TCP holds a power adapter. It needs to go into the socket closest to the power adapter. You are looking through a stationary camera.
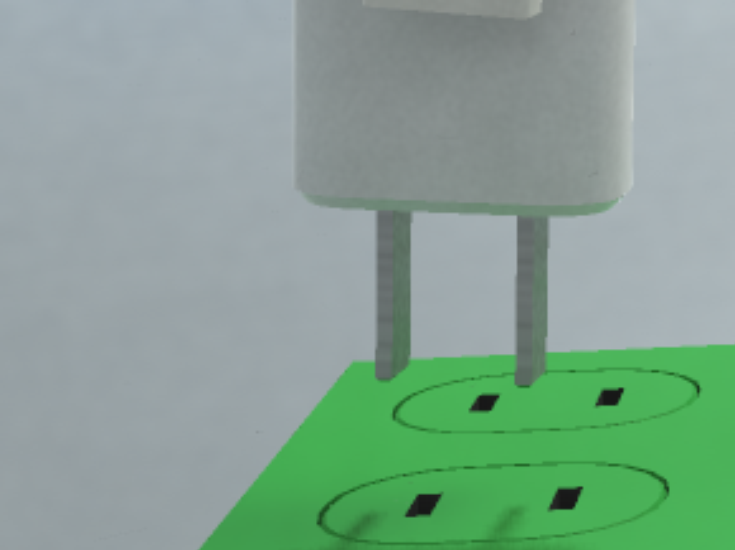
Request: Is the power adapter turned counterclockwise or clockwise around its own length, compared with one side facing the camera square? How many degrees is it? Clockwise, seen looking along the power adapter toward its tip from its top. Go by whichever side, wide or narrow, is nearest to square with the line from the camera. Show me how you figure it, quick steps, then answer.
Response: Across its tip, its midline runs from [384, 374] to [538, 381]
Square to the camera, that would run from [382, 378] to [540, 377]
So it's rolled about 13° clockwise
So: clockwise, 13°
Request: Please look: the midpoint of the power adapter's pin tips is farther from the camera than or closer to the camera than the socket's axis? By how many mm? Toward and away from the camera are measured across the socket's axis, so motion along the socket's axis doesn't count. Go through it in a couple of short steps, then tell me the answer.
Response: Tip at [461, 378], socket at [494, 501]
Gap along the axis ≈ 10.1 mm
Pushed straight in, it lands at [468, 486]
Its miss has a component of 17.4 px farther from the camera
Scale that way ≈ 2.96 px/mm
Offset = 17.4 / 2.96 = 5.9 mm
So: farther, 5.9 mm
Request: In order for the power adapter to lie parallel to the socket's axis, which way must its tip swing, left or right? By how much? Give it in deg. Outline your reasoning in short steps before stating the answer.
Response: Tip at [461, 378]
30 mm back along its center line: [465, 49]
If it were straight, that would be at [439, 50]
The difference has a component of 25.6 px right
At about 11.32 px/mm, that's 25.6 / 11.32 = 2.3 mm
Its top leans asin(2.3 / 30) = 4° that way, so its tip points left
So: right, 4°
